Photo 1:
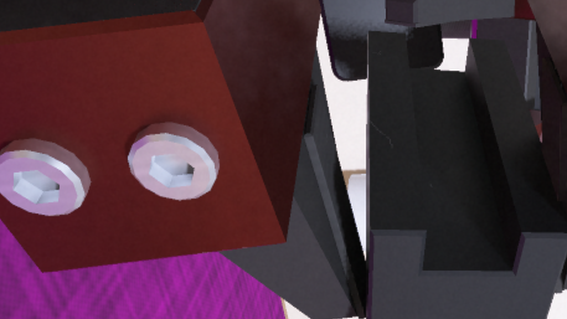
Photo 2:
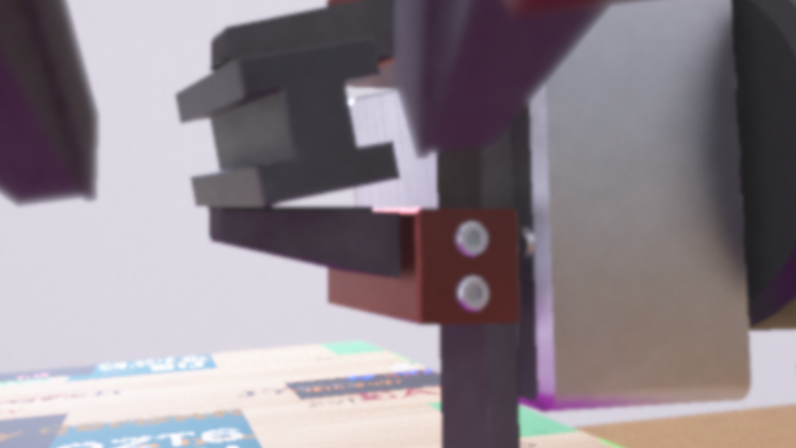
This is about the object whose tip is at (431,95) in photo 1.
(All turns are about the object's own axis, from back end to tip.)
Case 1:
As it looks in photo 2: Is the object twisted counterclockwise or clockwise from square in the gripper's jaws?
Counterclockwise
